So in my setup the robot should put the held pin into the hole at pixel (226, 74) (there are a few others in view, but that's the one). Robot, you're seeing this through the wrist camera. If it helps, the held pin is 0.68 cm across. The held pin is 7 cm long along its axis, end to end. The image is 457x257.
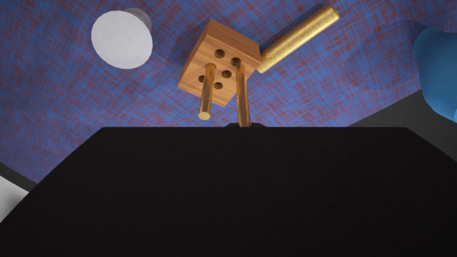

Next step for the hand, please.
Swing the held pin's rear end 5 degrees farther from the camera, pivoting on its tip. Shift the held pin 10 mm left and 7 mm farther from the camera. Then guide it straight in.
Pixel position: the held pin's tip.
x=240, y=68
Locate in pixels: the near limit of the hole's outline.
x=226, y=70
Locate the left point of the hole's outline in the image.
x=221, y=74
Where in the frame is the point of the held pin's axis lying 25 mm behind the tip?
x=241, y=89
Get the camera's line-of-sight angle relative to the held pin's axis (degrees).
31
